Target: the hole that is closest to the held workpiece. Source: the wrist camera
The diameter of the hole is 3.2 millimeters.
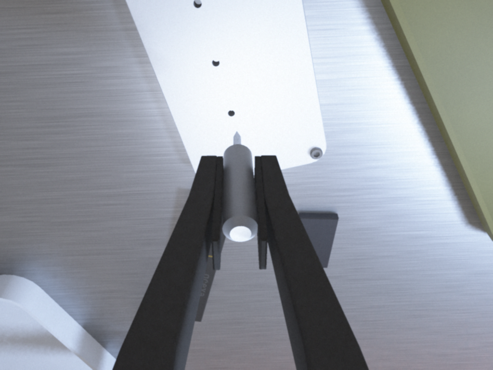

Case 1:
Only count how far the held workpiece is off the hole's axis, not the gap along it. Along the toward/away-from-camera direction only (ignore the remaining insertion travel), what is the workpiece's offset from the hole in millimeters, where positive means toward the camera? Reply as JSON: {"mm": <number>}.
{"mm": 7.8}
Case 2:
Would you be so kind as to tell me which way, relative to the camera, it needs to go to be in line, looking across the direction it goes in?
Away from the camera
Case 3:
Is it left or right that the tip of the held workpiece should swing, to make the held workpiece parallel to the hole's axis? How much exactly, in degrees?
Right, 1°
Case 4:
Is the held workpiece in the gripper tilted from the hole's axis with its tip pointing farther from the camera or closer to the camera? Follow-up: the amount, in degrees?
Closer, 1°
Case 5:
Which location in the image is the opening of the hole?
[231, 113]
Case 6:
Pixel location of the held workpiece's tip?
[236, 131]
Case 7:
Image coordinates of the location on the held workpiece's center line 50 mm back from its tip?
[240, 225]
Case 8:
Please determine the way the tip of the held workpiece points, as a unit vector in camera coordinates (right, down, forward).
[-0.04, -0.61, 0.79]
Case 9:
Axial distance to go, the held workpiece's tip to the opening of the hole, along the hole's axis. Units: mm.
29.6 mm
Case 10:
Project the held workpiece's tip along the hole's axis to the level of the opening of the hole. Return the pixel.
[236, 96]
